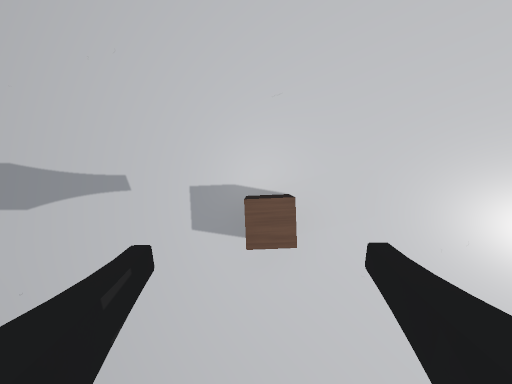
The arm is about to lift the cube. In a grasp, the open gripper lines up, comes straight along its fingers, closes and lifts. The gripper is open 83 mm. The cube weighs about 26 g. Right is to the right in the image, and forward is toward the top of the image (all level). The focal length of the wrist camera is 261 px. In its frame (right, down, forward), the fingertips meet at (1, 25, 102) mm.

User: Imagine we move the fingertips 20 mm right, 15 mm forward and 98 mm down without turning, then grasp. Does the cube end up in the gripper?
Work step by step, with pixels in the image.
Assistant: Open fingertips: (230, 197) and (339, 196)
Their height above the table: 14 mm
Way in: clear.
The fingers overlap it by 23 mm from their tips.
Width at the pads: 35 mm
Once gripped, the pads press on it head-on.
Weight: about 26 g
Center of mass: (269, 219)
The pads can hold that.
Answer: Yes

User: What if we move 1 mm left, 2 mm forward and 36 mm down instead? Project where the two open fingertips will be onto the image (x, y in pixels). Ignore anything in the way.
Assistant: (177, 231) and (335, 229)

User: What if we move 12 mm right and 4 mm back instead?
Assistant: (183, 265) and (397, 263)
